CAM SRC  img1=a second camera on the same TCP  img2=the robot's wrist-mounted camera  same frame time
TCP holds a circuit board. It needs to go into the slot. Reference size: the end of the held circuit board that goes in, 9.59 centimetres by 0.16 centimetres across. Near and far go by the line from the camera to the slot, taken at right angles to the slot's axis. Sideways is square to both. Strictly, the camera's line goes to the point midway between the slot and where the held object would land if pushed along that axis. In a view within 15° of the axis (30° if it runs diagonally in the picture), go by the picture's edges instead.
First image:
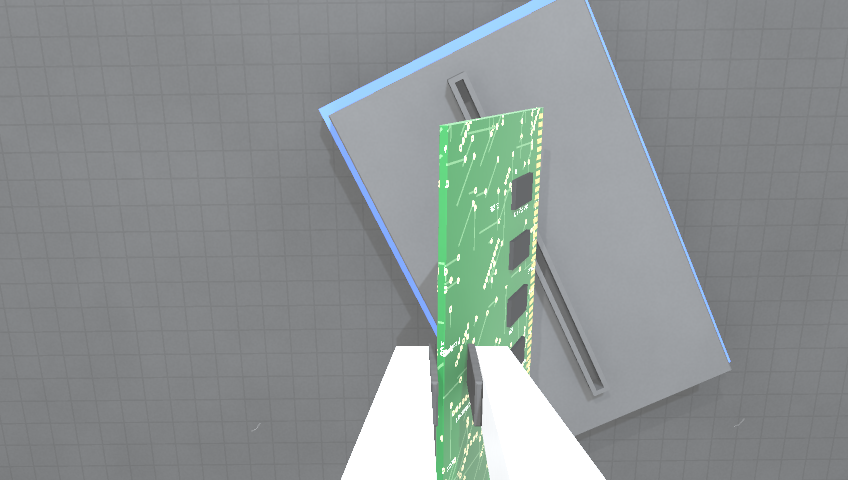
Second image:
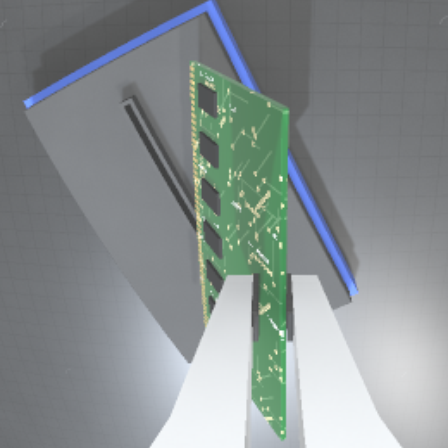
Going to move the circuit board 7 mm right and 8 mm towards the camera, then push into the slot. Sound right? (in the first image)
No. Swing the circuit board's tail end 22° right and 15° away from the camera, pivoting on its leading end. Roll it 26° counterclockwise, as seen from its tail end. Then make that move, and guide it straight in.
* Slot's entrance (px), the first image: [534, 244]
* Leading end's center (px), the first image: [531, 291]
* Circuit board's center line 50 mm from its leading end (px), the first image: [458, 368]
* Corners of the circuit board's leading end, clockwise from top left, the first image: [536, 117], [543, 117], [526, 443], [520, 442]
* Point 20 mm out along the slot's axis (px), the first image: [549, 267]
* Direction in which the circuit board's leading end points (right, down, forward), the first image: [0.45, -0.22, 0.87]
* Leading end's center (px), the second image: [197, 209]
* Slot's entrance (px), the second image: [197, 229]
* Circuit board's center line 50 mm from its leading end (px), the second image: [266, 290]
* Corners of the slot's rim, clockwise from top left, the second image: [126, 111], [132, 108], [262, 326], [257, 328]
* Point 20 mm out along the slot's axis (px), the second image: [189, 259]
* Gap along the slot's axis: 7 mm
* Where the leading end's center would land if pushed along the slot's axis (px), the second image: [200, 200]
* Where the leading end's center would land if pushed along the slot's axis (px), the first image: [526, 282]
